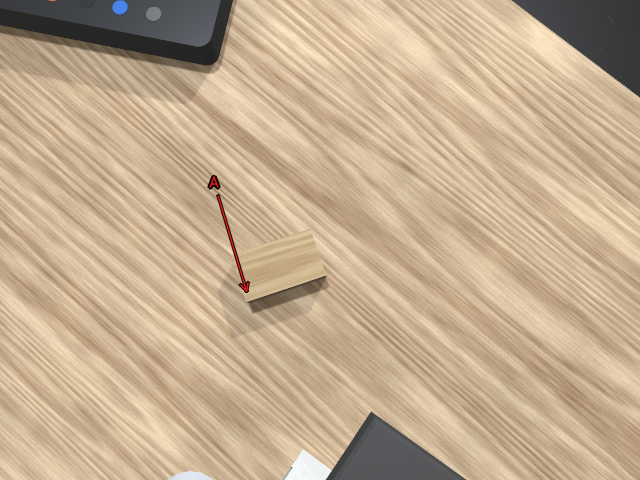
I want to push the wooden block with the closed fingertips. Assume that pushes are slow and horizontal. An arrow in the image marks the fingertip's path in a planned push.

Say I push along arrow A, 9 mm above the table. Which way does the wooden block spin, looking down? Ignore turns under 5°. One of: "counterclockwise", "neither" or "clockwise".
counterclockwise
